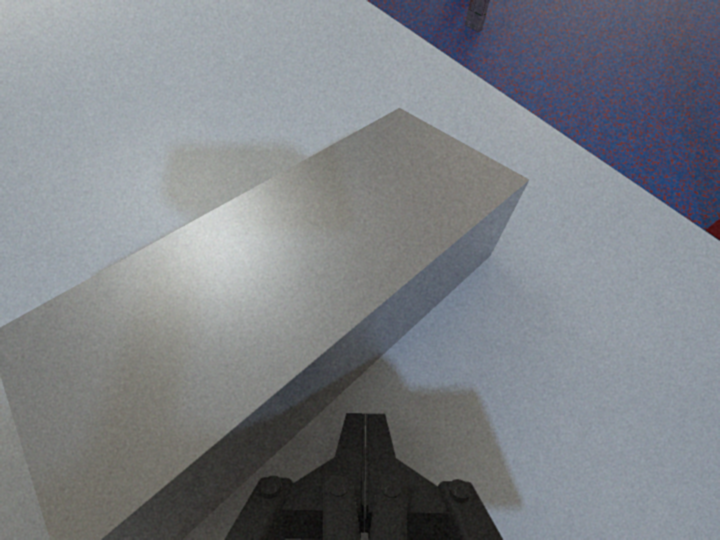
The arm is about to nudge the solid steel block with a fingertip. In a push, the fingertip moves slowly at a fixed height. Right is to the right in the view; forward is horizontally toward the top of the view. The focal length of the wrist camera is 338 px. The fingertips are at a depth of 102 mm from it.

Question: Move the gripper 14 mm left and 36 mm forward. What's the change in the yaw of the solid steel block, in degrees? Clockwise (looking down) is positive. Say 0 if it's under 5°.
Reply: 0

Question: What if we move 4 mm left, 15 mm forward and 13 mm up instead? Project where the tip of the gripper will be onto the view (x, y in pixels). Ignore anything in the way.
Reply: (353, 360)
